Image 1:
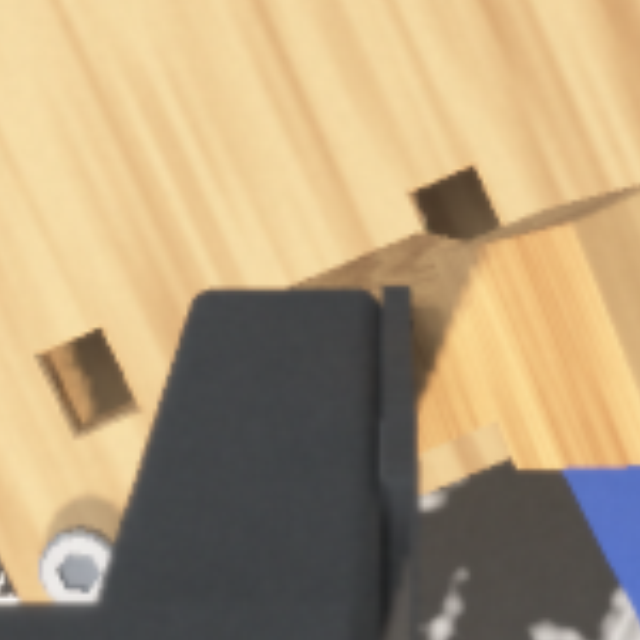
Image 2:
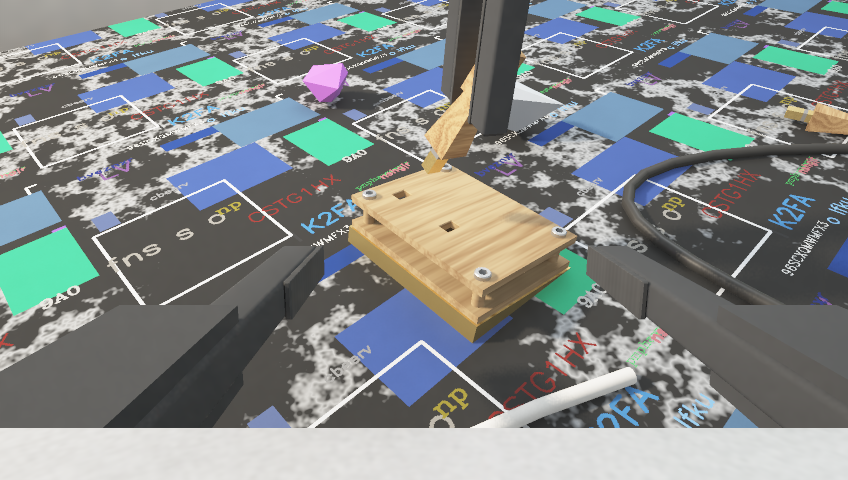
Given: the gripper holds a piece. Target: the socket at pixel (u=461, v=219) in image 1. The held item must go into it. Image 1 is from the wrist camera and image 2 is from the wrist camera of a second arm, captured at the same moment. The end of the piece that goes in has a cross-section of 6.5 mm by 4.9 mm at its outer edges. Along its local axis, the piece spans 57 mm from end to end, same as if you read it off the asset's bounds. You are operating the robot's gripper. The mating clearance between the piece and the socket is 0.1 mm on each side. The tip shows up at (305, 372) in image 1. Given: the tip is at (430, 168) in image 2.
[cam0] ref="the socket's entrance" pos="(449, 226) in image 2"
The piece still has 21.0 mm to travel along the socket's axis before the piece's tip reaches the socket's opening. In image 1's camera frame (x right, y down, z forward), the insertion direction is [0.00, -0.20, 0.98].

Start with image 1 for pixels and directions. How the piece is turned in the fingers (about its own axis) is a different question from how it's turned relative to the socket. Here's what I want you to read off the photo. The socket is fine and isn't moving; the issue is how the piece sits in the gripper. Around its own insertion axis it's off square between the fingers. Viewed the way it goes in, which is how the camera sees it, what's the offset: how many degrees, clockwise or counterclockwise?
23.4 degrees counterclockwise
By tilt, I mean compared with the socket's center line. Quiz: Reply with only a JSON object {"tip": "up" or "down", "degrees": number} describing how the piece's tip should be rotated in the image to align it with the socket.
{"tip": "up", "degrees": 15.6}
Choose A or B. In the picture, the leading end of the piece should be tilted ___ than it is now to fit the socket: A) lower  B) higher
B
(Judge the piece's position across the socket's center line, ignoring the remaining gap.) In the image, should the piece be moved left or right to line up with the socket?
Right
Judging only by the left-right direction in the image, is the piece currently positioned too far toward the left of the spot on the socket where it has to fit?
Yes
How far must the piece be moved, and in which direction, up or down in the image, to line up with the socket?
6.5 mm up
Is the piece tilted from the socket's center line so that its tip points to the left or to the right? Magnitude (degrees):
20.1° left
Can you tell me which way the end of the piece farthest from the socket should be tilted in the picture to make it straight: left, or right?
Left
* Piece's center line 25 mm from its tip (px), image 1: (439, 352)
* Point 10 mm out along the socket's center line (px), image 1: (464, 245)
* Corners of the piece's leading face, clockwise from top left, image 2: (421, 165), (433, 163), (439, 172), (427, 174)
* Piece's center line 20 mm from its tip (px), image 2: (453, 132)
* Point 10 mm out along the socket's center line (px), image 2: (452, 205)
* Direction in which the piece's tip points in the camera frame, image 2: [-0.42, 0.57, 0.70]
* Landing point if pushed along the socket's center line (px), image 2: (426, 213)
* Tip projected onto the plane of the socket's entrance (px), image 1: (313, 305)
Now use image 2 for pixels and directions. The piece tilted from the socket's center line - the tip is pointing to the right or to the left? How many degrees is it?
22.3° left
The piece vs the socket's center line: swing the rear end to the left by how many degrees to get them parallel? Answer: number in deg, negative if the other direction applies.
22.3
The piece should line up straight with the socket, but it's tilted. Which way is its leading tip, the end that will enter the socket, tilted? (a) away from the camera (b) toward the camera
a
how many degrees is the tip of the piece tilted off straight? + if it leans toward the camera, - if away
-13.6°
